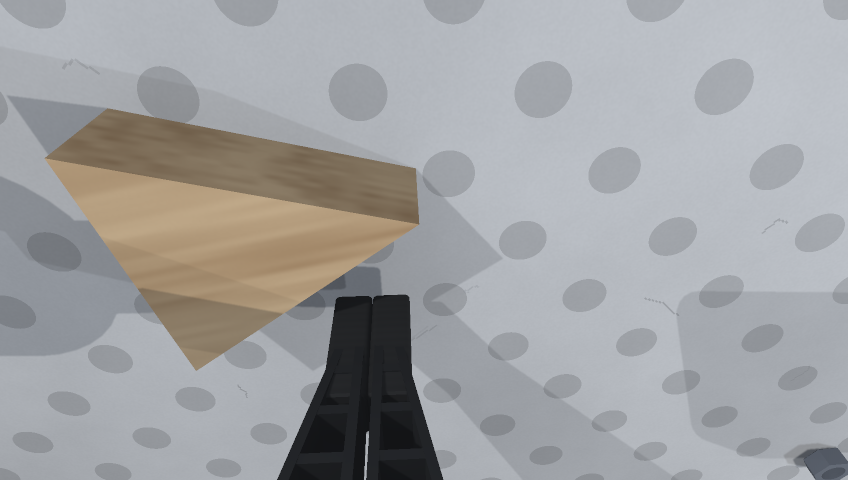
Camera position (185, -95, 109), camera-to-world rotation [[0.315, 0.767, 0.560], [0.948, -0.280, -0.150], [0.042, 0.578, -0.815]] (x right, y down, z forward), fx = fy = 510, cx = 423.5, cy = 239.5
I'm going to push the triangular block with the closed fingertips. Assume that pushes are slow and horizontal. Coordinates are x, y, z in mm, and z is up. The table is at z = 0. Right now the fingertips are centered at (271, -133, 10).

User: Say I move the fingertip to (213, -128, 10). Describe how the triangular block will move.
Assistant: It slides, and turns counterclockwise by about 50° (seen from above).
